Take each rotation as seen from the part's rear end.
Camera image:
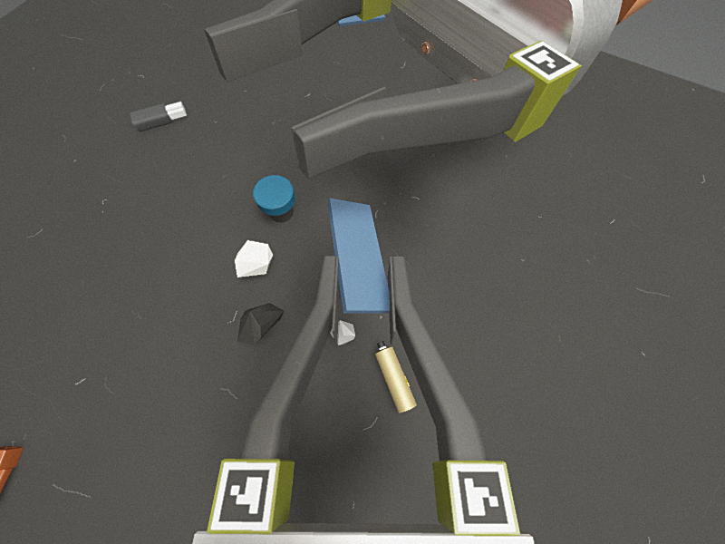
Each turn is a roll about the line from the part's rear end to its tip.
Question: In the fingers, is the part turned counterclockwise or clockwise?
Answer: Clockwise
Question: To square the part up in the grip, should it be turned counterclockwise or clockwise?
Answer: Counterclockwise
